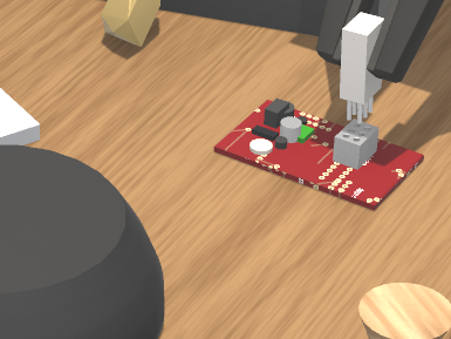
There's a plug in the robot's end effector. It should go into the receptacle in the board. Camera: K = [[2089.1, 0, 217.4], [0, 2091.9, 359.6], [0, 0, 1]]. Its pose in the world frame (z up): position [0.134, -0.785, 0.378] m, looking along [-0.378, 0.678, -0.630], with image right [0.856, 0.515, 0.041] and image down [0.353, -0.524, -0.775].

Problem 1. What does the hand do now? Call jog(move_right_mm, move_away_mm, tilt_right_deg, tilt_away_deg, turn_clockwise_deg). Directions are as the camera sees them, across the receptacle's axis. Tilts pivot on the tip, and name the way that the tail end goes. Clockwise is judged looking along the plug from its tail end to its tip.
jog(-0.2, -3.2, 3, -1, 1)
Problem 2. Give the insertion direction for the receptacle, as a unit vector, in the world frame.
[0.00, 0.00, -1.00]
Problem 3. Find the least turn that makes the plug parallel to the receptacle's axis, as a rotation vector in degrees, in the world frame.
[0, 3, 0]
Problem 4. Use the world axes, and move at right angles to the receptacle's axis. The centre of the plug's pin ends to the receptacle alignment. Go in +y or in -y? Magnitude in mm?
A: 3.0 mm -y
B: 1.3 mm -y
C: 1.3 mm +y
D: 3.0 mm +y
A
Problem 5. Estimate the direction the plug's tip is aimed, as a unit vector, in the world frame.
[0.05, 0.00, -1.00]
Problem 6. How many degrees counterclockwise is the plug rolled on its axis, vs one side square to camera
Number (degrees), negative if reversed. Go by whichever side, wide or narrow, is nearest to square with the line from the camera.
-25
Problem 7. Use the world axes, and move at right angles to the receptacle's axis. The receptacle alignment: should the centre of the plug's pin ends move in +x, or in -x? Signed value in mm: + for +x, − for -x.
1.2
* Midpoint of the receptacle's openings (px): (356, 132)
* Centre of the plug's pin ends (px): (359, 115)
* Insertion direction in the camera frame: [-0.04, 0.78, 0.63]
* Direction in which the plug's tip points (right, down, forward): [0.00, 0.79, 0.61]
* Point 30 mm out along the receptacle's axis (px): (365, 43)
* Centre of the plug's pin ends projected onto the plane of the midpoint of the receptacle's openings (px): (358, 126)
